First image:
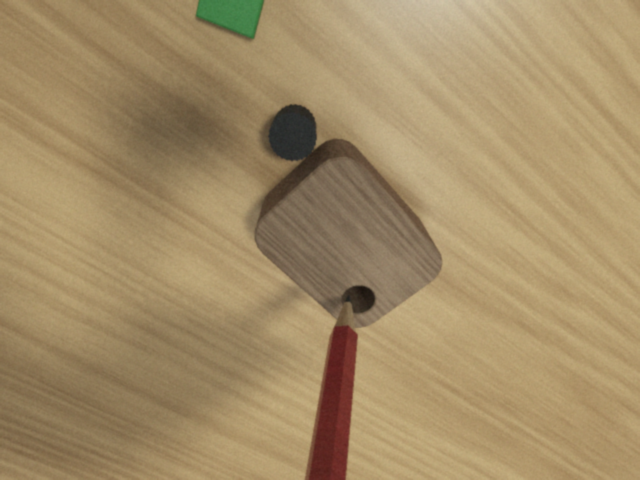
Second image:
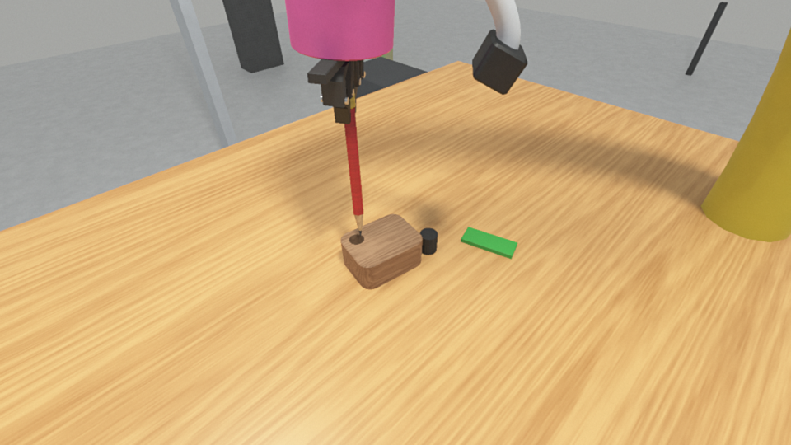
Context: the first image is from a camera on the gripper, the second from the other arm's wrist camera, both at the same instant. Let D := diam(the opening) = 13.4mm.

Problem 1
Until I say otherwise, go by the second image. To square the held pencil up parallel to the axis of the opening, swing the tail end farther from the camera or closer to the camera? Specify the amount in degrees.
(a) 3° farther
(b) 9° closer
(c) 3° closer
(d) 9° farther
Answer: b

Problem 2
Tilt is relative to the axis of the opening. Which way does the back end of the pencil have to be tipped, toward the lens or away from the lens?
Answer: Toward the lens

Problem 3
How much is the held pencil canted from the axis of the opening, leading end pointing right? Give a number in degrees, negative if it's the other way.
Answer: -1

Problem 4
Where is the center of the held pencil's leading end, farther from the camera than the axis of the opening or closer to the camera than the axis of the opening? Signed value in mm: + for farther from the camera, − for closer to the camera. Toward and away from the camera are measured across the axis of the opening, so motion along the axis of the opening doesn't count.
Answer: 3

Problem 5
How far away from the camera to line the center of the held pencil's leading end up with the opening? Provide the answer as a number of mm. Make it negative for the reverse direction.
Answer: -3
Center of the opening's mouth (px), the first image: (358, 300)
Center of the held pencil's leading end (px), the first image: (348, 296)
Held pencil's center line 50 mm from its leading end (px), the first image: (335, 400)
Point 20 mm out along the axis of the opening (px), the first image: (364, 332)
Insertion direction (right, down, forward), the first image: [-0.02, -0.44, 0.90]
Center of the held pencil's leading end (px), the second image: (360, 235)
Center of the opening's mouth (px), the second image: (356, 238)
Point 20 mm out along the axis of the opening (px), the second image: (354, 221)
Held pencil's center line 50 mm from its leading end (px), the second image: (355, 184)
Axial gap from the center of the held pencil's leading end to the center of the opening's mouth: 1 mm
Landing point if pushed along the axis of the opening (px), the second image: (360, 236)
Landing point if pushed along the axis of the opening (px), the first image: (348, 294)
